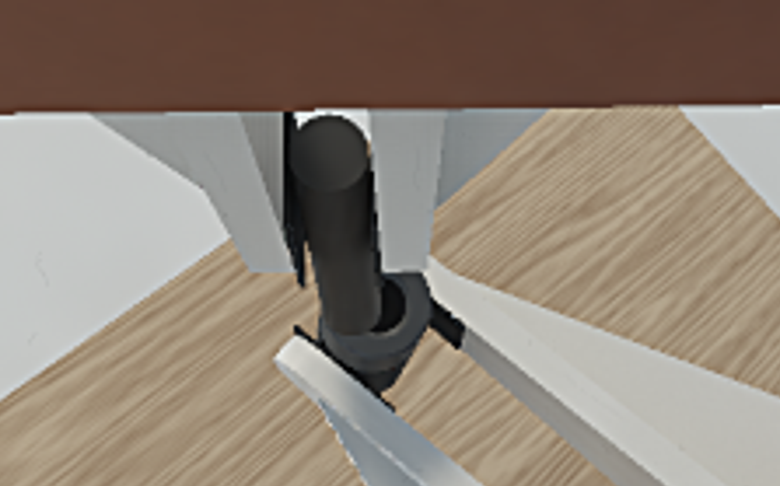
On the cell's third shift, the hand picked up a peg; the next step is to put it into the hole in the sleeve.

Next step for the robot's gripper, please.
Tilt the peg's back end 5 degrees right and 5 degrees down in the image, pivoting on its leading end. Shift the peg 4 mm right and 3 mm up in the image. Then guide it straight in.
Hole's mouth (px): (377, 303)
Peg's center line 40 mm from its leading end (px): (330, 165)
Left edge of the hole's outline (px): (348, 302)
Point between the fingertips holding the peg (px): (341, 228)
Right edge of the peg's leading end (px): (381, 307)
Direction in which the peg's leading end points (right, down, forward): [0.00, 0.17, 0.99]
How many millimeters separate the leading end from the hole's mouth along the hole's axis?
Hard to tell from nearly end-on: roughly 0 to 17 mm. A side view would help.
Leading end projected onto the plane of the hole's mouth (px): (345, 331)
